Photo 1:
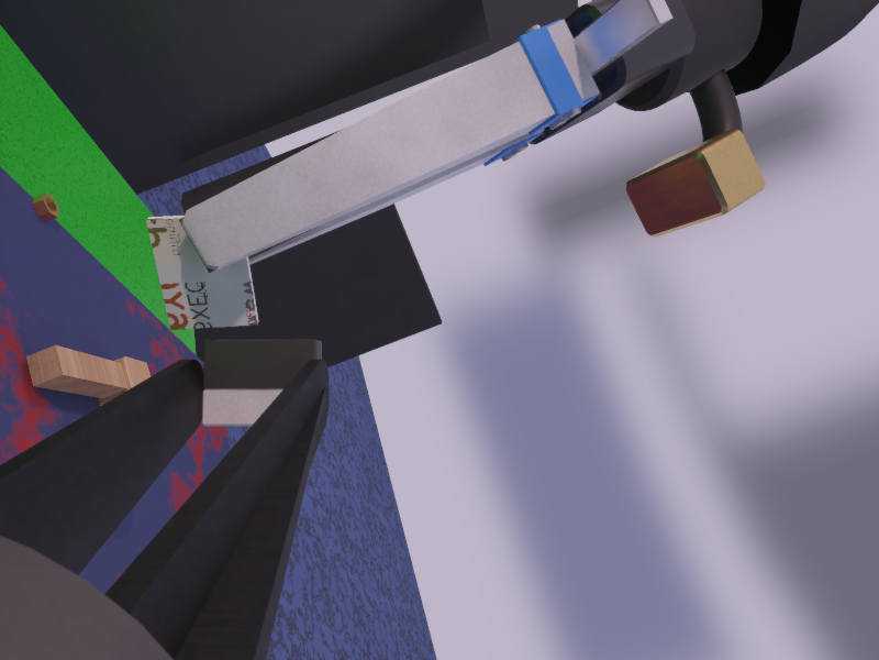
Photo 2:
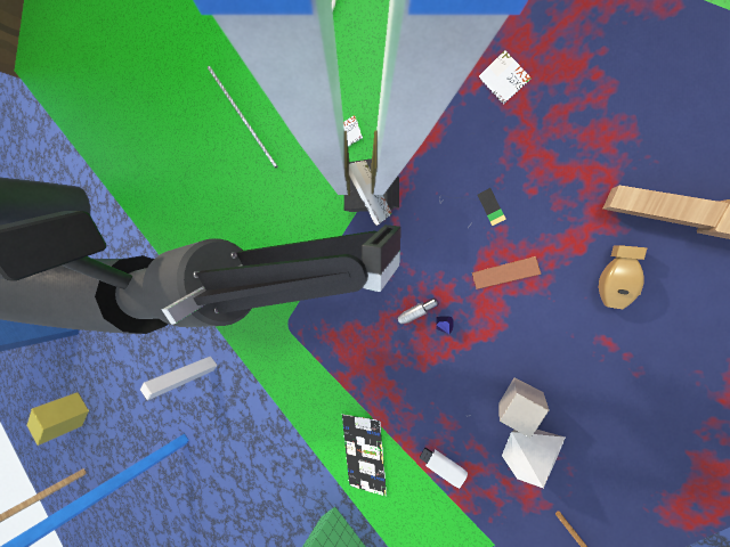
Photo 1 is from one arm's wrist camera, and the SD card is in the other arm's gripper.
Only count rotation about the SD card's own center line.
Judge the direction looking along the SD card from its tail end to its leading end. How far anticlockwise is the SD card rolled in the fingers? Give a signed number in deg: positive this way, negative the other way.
-24
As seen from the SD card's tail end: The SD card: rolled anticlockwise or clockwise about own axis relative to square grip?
clockwise
